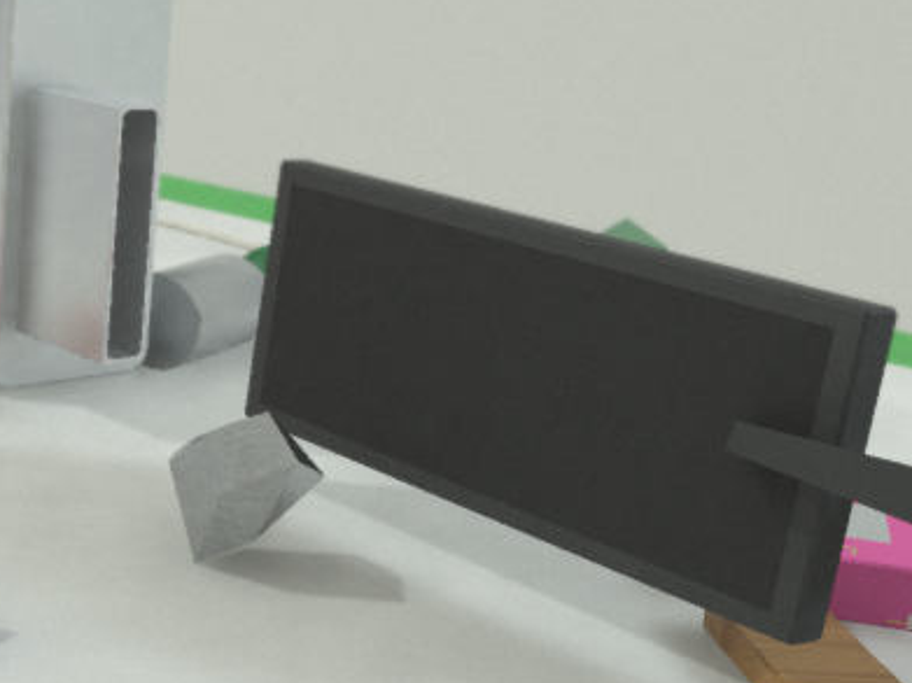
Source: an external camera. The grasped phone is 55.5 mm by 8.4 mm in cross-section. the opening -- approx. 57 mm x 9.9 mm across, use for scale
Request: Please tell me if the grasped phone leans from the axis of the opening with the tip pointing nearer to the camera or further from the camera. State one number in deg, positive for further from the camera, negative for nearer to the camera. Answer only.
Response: 1.4

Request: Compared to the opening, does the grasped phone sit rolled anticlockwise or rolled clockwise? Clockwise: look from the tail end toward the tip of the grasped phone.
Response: clockwise

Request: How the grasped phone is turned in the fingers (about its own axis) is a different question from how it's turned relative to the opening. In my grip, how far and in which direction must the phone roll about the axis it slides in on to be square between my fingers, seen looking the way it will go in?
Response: 15.4° clockwise

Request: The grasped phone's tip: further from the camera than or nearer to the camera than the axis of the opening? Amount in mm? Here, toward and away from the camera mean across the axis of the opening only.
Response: further, 8.0 mm

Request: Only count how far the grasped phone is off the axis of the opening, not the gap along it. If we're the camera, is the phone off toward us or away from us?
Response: away from us
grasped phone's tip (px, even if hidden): (275, 289)
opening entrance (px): (132, 236)
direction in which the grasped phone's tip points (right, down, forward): [-0.54, -0.29, 0.79]
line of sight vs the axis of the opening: 39.9°
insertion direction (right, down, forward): [-0.56, -0.28, 0.78]
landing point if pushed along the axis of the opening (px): (155, 252)
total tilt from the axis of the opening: 1.7°
